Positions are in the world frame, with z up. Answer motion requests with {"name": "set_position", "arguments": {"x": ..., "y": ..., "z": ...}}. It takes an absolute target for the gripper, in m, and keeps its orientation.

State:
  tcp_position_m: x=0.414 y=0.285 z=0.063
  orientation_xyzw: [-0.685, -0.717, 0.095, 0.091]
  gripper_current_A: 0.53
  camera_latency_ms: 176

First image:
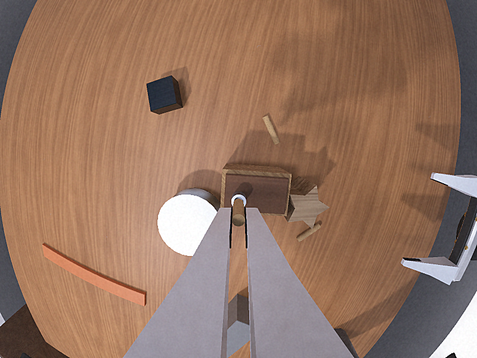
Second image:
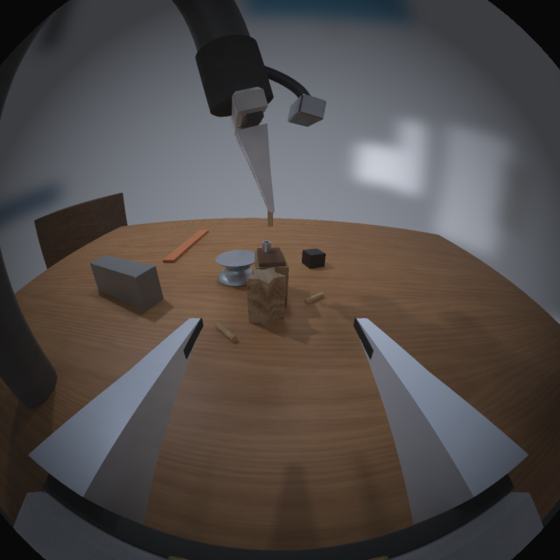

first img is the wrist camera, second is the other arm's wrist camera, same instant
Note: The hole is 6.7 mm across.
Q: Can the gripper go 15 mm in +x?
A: {"name": "set_position", "arguments": {"x": 0.429, "y": 0.285, "z": 0.063}}
